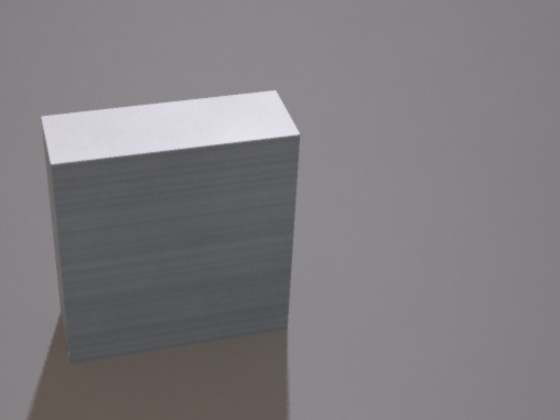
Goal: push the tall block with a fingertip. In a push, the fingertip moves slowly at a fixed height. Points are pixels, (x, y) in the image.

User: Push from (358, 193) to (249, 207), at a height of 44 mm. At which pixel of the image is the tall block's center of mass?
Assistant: (171, 229)

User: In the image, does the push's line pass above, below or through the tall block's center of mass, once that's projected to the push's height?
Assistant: Below it

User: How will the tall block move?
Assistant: It slides, and turns clockwise by about 5° (seen from above).
